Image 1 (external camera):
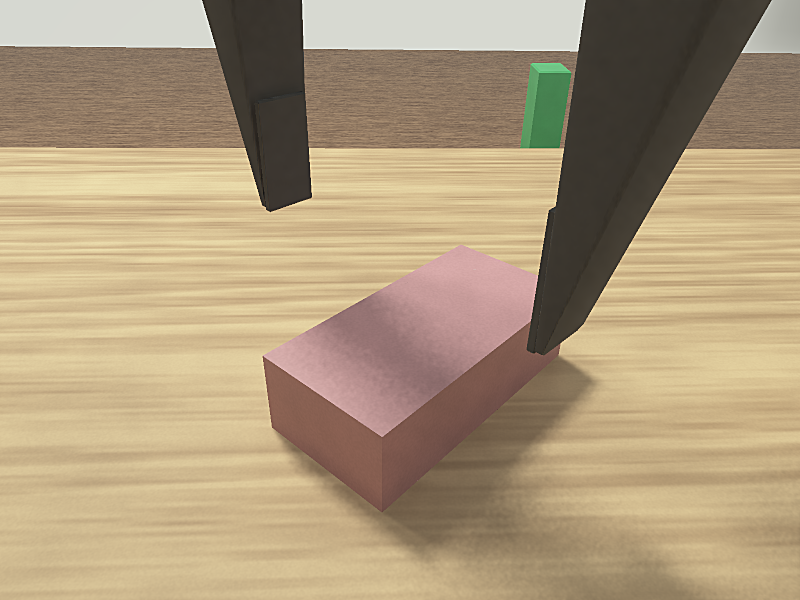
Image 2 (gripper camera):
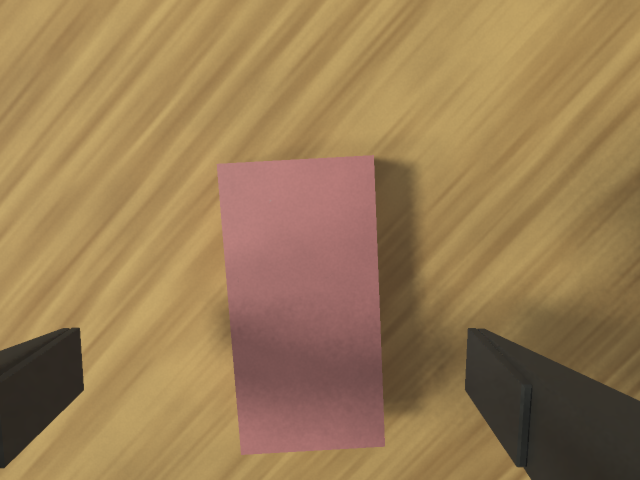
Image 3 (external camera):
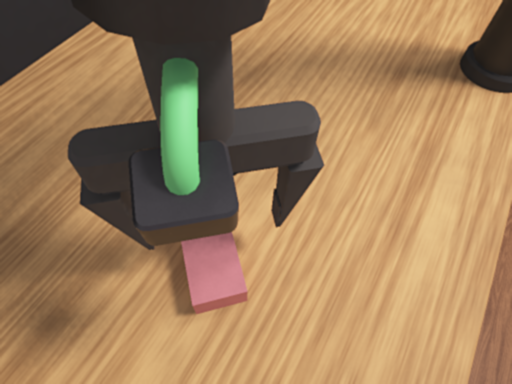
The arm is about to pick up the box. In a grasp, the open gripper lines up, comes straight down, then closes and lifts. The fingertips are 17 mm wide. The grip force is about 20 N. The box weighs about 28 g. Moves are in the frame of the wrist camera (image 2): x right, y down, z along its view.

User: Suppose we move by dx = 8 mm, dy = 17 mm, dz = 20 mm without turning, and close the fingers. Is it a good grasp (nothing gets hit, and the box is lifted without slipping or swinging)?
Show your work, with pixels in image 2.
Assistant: Open fingertips: (141, 398) and (473, 398)
Their height above the table: 30 mm
Way in: clear.
Between the pads: nothing. They close 3 mm short of it.
Answer: No.

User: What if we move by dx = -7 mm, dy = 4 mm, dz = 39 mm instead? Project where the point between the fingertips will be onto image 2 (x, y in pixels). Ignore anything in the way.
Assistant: (265, 344)

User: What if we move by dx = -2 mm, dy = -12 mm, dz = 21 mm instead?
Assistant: (276, 304)
